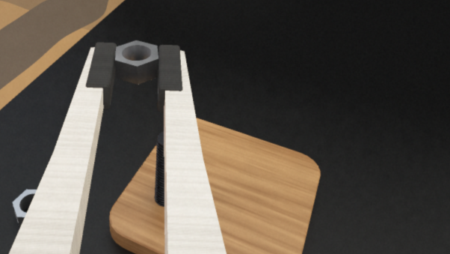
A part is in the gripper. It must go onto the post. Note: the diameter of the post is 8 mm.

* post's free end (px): (168, 138)
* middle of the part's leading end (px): (137, 71)
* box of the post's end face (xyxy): [157, 130, 179, 146]
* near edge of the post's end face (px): (168, 146)
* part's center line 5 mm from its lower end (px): (136, 57)
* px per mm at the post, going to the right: 2.9
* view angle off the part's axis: 56 degrees
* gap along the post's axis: 28.2 mm
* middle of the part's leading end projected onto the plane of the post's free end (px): (136, 138)
